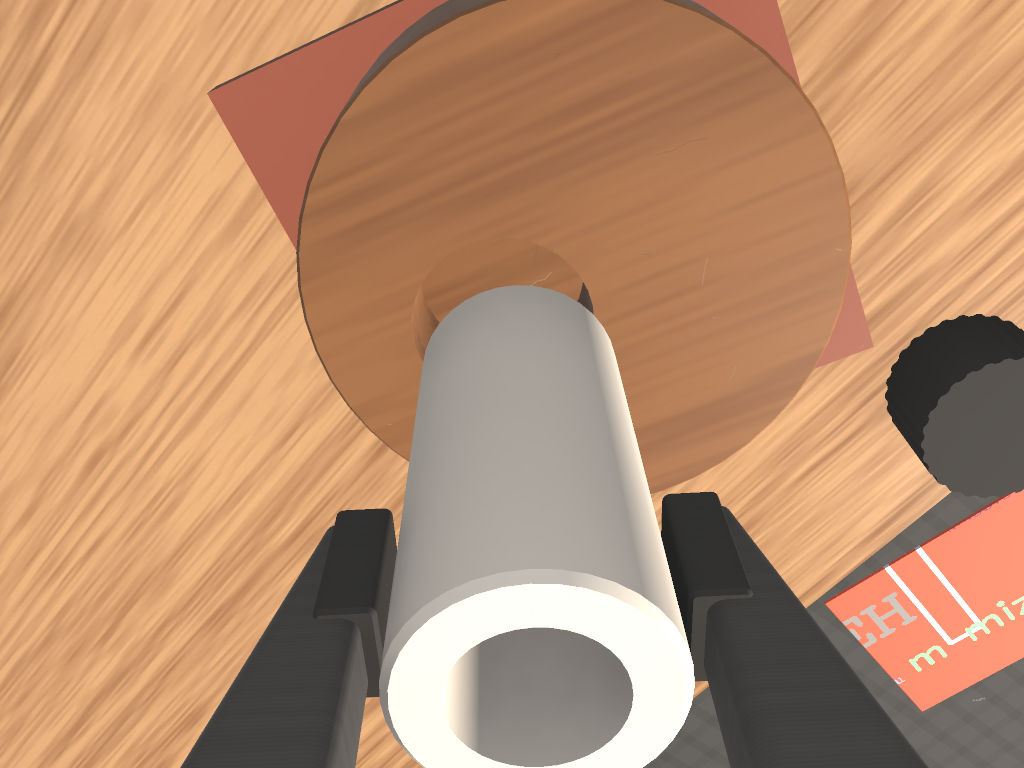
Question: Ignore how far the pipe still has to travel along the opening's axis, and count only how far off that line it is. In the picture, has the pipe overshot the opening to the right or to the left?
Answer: It has overshot to the right.
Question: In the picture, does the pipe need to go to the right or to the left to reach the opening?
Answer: It needs to go to the left.
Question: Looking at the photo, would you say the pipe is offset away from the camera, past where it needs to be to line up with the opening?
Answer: Yes
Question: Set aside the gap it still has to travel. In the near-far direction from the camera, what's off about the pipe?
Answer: It's too far from the camera.
